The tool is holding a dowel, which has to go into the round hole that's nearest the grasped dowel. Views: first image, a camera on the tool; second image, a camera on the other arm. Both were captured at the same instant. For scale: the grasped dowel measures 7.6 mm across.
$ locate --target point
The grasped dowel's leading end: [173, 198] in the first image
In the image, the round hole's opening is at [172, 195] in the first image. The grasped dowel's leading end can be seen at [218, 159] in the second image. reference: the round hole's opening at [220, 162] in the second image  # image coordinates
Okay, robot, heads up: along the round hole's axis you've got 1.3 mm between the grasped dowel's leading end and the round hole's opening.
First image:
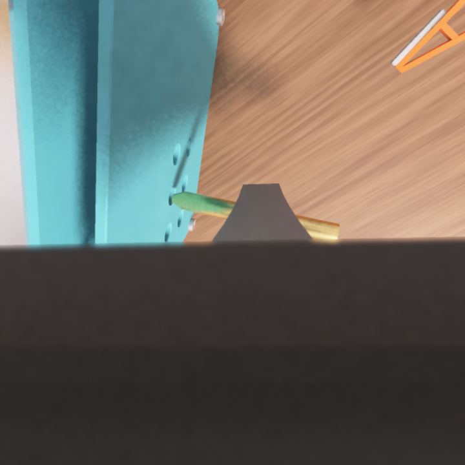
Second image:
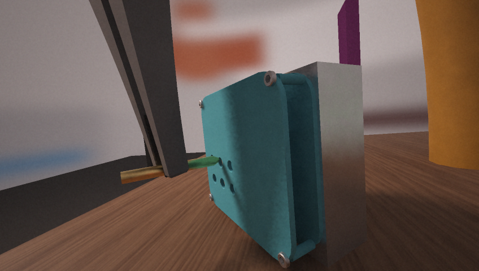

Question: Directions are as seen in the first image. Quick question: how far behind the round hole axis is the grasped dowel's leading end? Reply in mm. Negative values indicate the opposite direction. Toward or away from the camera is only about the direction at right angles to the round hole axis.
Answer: -2.5

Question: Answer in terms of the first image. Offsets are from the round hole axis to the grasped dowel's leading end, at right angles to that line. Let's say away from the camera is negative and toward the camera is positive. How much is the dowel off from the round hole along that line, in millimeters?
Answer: +2.5 mm

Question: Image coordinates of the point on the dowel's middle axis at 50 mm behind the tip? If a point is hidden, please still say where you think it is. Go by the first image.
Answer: [295, 224]

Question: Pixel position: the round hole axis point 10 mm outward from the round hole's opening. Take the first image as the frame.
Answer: [195, 200]

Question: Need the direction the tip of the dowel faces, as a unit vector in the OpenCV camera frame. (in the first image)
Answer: [-0.97, -0.21, 0.09]

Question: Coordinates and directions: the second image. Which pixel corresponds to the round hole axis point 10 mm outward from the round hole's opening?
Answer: [208, 165]

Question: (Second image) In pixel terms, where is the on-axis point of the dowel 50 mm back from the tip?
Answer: [149, 172]

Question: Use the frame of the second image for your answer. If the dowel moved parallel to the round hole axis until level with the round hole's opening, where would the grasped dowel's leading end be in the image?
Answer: [220, 159]

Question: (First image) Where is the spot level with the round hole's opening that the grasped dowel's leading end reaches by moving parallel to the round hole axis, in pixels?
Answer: [170, 197]

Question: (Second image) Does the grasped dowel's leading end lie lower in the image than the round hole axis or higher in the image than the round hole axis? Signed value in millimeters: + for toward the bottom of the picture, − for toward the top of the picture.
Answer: -2.6

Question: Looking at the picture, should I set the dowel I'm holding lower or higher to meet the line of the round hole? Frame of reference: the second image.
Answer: lower

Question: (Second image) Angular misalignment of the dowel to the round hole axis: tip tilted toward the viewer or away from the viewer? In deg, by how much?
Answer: away, 1 deg

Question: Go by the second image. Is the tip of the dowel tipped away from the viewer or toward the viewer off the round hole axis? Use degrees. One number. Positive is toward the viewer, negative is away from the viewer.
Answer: -1
